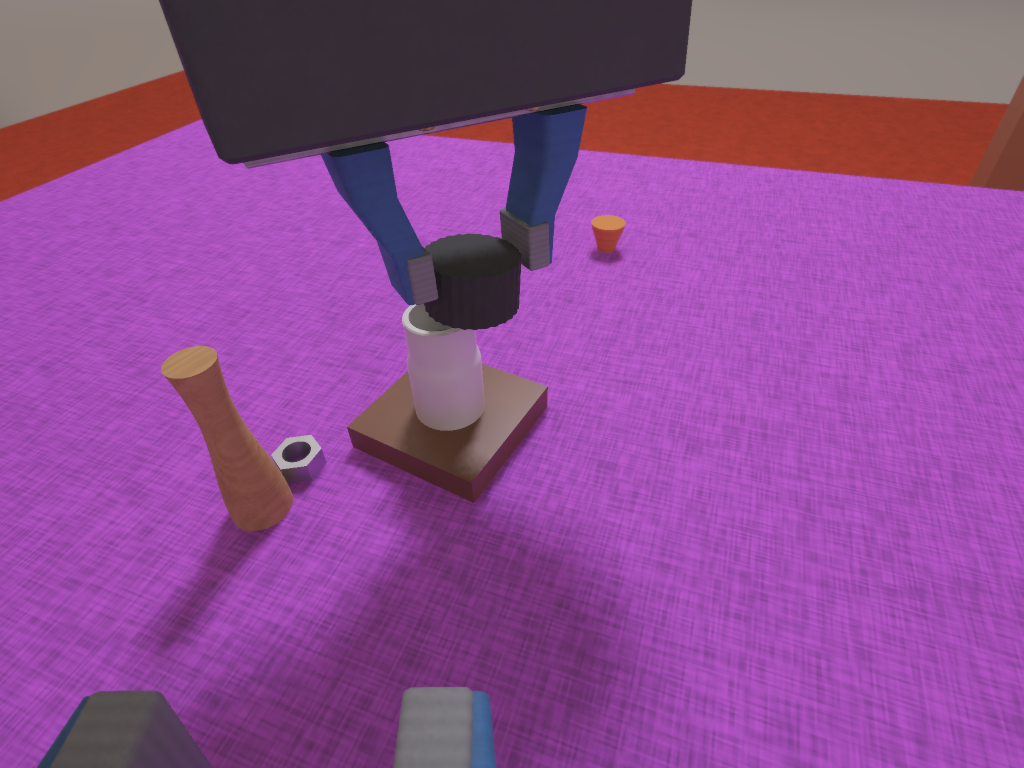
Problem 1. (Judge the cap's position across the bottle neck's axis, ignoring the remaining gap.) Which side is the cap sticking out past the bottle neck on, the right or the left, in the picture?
right

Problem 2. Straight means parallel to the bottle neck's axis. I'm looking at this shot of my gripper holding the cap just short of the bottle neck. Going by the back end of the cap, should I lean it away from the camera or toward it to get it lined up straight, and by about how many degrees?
Toward the camera, 1.7°

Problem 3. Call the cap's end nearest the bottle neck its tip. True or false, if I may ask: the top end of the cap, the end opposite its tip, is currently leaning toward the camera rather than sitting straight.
False

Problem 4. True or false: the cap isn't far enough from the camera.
True

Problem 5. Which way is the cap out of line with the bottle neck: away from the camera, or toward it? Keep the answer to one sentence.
It is out of line toward the camera.

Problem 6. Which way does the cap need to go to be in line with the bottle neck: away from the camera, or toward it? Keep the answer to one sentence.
It needs to go away from the camera.

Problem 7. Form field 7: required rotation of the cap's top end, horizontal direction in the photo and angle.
Left, 4.0°

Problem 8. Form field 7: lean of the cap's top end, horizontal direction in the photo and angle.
Right, 4.0°
